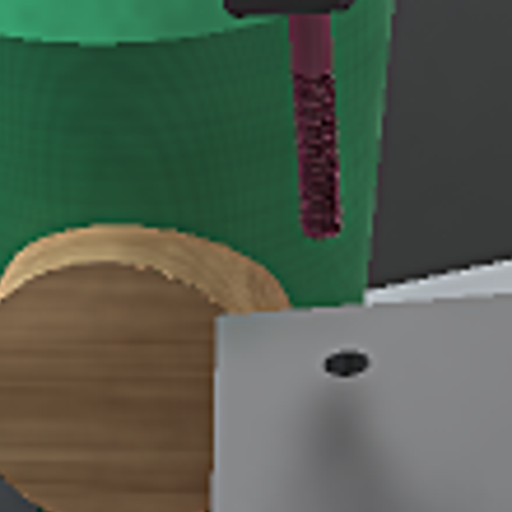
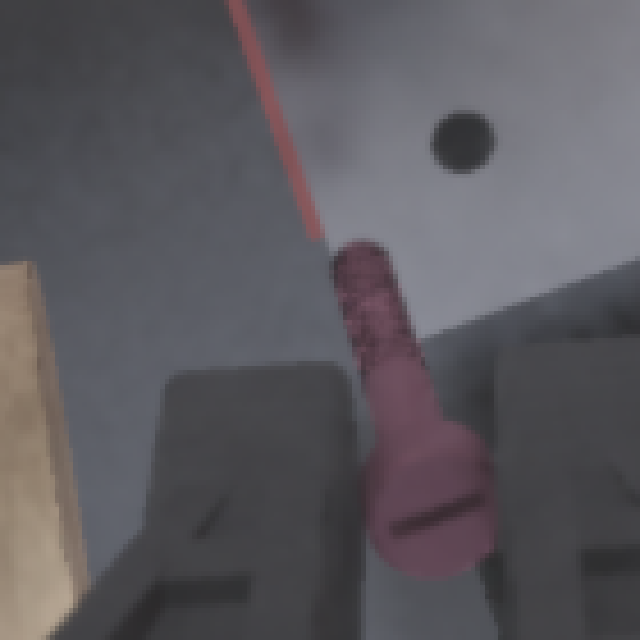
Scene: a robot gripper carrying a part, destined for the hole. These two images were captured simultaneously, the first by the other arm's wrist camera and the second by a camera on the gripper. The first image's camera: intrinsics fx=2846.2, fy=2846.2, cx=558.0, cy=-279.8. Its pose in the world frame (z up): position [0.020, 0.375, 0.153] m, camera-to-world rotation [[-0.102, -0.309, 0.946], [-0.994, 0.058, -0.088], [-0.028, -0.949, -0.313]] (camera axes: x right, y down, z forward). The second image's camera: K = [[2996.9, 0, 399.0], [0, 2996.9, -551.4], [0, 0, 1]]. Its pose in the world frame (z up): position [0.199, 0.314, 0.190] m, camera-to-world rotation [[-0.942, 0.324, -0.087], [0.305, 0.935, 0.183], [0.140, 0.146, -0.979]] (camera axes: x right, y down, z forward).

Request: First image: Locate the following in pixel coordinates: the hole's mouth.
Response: [346, 363]
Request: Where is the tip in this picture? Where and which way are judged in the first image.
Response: [322, 229]
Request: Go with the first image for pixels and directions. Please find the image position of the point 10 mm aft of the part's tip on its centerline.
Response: [314, 101]
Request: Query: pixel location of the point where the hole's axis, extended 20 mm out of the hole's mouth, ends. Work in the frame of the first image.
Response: [331, 102]
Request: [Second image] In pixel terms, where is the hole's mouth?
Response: [463, 142]
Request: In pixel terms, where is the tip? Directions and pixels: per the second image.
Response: [360, 267]
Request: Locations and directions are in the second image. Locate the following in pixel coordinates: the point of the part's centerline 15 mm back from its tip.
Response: [405, 413]
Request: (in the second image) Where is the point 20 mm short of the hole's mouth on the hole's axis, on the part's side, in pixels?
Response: [537, 314]
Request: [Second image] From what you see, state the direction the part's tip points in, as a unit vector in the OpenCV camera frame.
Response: [-0.14, -0.15, 0.98]
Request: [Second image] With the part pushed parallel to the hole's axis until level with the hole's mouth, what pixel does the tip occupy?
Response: [342, 209]
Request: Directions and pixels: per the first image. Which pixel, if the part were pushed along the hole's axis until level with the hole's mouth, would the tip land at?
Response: [327, 315]
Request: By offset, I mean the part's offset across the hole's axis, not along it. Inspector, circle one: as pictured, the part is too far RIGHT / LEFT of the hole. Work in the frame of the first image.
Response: Left
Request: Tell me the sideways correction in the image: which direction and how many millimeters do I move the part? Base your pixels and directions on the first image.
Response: Right, 1.1 mm
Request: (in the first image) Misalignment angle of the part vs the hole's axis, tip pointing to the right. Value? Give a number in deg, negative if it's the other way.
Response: 0
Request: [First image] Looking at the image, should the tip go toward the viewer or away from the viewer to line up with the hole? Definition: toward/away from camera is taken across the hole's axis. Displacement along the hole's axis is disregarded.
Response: toward
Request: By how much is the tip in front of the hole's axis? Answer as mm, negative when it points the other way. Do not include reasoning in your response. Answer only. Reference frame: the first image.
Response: -6.7
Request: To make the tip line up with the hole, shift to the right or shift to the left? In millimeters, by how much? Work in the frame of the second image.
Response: 6.8 mm right
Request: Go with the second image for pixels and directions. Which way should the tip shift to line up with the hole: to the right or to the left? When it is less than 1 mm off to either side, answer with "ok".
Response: right
